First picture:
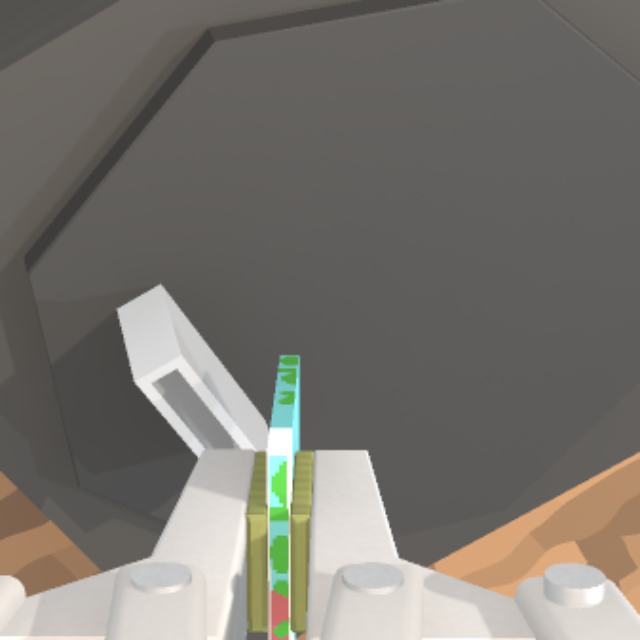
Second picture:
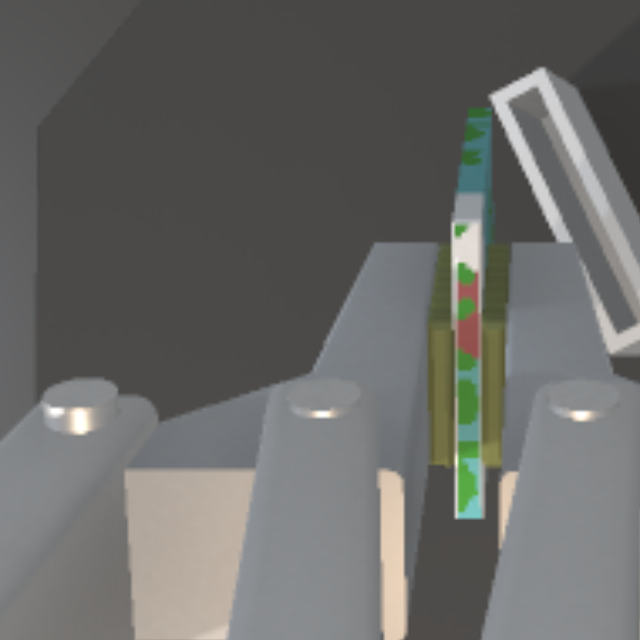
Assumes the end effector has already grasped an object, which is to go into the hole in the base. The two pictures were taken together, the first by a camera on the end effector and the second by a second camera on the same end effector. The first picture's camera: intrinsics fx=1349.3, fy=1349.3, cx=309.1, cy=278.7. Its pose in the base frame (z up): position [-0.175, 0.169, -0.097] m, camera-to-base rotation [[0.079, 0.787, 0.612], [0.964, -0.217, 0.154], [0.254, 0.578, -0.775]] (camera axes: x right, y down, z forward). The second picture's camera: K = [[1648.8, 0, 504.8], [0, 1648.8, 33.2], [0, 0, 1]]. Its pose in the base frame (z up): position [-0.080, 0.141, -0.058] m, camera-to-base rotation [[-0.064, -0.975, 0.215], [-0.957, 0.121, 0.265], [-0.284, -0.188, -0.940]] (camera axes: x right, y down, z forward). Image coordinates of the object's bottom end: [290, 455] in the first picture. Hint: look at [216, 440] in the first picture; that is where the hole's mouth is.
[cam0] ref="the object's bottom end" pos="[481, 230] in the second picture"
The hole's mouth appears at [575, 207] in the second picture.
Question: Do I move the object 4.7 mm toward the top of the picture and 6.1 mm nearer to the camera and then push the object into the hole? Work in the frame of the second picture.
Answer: Not yet. Tilt the object's back end 18° toward the top of the picture and 22° further from the camera, pivoting on its leading end. Twist it 29° anticlockwise, as seen from its back end. Then make that move, and push it straight in.
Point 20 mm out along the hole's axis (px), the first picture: [253, 565]
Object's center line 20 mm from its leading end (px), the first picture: [284, 524]
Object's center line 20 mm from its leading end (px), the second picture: [474, 312]
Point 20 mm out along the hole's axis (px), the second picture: [518, 186]
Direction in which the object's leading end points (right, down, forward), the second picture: [0.02, -0.22, 0.97]
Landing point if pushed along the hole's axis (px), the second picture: [504, 235]
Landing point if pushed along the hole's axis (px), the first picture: [275, 413]
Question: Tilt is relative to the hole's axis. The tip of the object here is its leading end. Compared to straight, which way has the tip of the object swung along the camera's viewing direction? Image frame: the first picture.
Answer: Away from the camera
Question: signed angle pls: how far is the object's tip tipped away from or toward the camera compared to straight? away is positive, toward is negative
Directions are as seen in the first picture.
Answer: +27°
